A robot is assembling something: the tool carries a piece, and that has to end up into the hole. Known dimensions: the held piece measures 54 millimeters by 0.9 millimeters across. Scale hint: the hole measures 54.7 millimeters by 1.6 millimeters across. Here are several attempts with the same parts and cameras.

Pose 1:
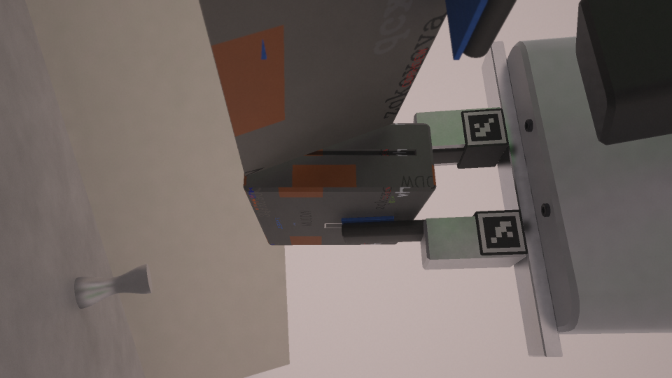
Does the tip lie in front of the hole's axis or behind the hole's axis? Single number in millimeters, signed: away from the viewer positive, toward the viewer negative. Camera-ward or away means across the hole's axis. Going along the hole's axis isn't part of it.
-0.3

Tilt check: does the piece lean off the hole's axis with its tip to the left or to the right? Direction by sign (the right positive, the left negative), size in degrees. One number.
-4

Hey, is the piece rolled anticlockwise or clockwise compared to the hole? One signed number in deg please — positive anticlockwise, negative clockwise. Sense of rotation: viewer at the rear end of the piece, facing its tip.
23

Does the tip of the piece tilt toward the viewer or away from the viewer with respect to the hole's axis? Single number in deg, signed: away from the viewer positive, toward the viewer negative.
2

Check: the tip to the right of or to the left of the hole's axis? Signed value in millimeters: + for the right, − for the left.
-5.1

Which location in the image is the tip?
(321, 148)

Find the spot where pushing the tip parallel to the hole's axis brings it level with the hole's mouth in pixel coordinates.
(321, 152)

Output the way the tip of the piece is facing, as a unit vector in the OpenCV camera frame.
[-0.09, 0.32, 0.94]

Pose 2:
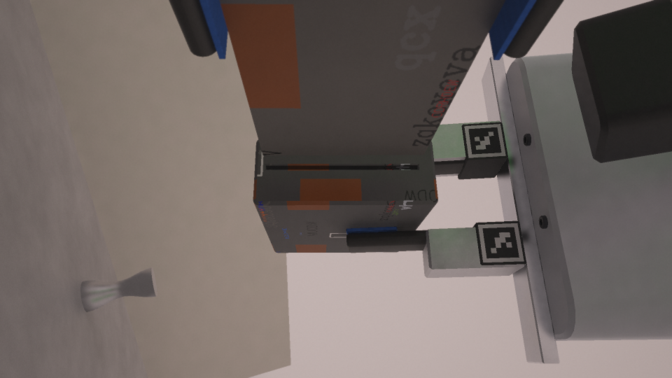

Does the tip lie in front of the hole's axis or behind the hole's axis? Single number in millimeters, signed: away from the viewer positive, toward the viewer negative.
0.0

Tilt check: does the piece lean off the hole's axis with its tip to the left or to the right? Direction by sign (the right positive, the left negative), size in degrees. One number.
0

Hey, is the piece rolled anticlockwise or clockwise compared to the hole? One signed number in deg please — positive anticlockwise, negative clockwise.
0

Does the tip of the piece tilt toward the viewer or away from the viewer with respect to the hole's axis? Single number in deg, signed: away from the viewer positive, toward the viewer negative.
0

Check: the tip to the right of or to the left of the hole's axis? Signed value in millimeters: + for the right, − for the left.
0.0

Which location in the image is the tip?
(343, 154)

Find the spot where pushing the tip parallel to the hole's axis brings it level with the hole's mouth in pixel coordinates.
(341, 167)

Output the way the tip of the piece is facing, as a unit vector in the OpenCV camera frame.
[-0.02, 0.36, 0.93]

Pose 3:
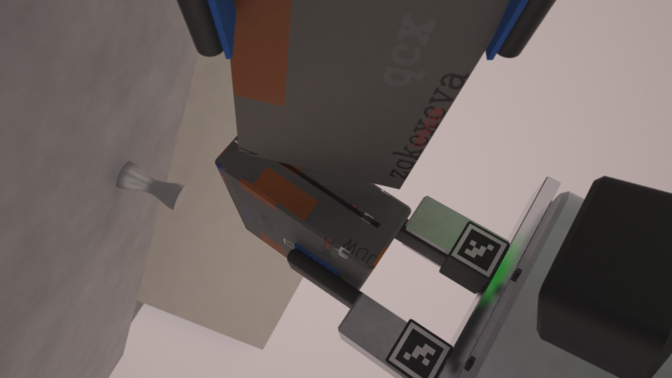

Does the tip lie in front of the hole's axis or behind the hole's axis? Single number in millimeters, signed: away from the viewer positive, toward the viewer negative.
1.5

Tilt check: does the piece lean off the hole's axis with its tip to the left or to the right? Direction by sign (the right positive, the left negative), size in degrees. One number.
-5

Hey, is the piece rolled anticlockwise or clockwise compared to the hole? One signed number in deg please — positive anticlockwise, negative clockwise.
24

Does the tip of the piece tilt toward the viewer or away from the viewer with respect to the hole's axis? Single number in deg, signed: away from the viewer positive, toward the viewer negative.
-5

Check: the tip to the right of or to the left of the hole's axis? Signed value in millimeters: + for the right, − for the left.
3.1

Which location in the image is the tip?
(320, 170)

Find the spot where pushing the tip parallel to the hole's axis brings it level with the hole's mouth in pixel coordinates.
(319, 176)

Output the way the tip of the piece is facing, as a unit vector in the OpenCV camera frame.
[-0.13, 0.45, 0.88]

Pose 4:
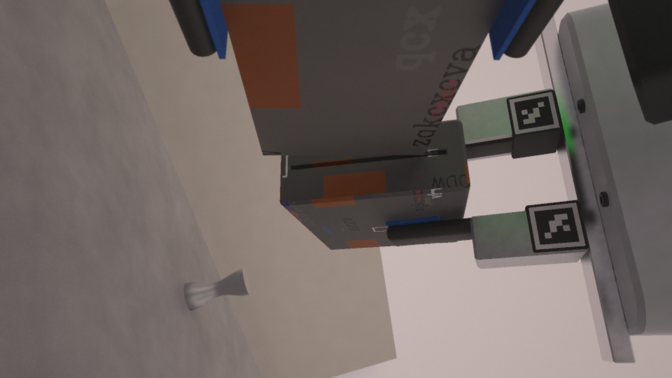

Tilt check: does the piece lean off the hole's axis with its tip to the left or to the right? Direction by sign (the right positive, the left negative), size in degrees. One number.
-14

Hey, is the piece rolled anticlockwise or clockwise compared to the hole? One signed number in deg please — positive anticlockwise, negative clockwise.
0

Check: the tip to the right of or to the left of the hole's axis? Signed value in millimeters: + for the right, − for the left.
-6.0

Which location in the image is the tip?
(343, 154)

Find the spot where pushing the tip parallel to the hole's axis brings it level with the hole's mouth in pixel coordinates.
(347, 162)

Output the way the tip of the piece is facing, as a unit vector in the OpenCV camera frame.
[-0.02, 0.36, 0.93]

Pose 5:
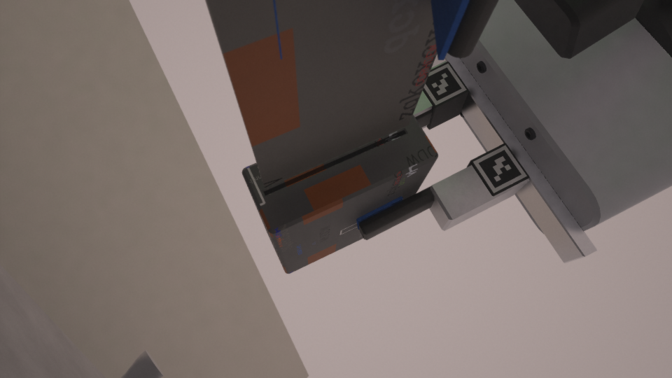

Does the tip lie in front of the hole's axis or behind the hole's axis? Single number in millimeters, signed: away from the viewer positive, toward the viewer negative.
0.2

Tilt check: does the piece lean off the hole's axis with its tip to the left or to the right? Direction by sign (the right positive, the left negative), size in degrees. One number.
0

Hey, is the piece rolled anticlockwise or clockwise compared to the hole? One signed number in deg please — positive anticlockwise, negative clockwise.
0

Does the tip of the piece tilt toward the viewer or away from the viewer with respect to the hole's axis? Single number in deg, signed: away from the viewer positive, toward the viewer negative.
0

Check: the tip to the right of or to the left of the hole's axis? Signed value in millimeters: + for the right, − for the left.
0.3

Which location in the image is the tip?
(338, 154)

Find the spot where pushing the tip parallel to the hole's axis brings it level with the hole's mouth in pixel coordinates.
(337, 160)

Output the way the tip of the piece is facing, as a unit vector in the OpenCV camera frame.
[-0.02, 0.36, 0.93]

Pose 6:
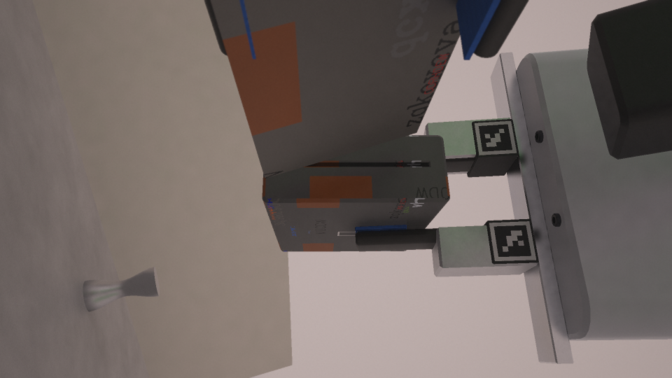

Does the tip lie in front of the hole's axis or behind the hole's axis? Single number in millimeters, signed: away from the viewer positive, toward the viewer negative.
-0.6

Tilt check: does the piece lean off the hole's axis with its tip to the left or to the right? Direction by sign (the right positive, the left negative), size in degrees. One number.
0

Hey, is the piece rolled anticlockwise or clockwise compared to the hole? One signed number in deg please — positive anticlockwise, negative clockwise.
18

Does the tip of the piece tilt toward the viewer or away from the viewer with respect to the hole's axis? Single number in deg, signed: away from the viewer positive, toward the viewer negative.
0

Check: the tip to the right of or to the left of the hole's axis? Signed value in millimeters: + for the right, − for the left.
-3.9

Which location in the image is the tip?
(342, 154)

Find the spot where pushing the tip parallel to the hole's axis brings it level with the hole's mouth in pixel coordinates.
(341, 164)

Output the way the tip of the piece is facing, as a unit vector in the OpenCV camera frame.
[-0.02, 0.36, 0.93]

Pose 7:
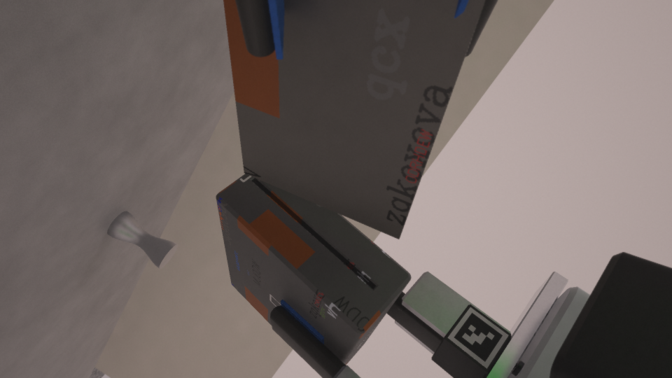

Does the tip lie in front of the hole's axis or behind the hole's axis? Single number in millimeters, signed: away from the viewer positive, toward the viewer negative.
4.5

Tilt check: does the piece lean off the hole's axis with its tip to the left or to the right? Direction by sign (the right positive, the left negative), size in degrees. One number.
3

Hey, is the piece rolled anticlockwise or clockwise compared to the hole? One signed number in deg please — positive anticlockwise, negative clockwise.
16

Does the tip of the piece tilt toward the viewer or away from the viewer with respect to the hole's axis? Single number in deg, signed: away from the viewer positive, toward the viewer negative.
-5

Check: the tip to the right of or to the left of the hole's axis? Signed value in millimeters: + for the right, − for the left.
1.1

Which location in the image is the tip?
(318, 204)

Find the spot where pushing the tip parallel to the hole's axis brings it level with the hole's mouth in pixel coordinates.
(316, 218)

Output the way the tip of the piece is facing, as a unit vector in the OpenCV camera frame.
[-0.07, 0.63, 0.77]

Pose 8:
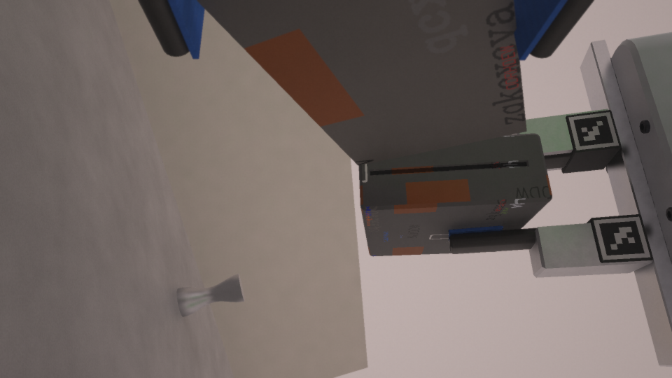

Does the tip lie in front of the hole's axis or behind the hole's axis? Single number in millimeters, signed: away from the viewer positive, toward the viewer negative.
-1.8

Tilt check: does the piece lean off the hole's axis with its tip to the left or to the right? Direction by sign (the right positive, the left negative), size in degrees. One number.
17

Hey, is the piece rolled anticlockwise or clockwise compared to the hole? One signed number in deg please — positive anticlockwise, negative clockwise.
0

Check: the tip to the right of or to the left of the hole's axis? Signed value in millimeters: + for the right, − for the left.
-5.1

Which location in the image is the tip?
(435, 148)

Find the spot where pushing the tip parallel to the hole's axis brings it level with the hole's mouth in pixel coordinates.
(431, 169)

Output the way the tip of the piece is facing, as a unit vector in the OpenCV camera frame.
[0.43, 0.33, 0.84]
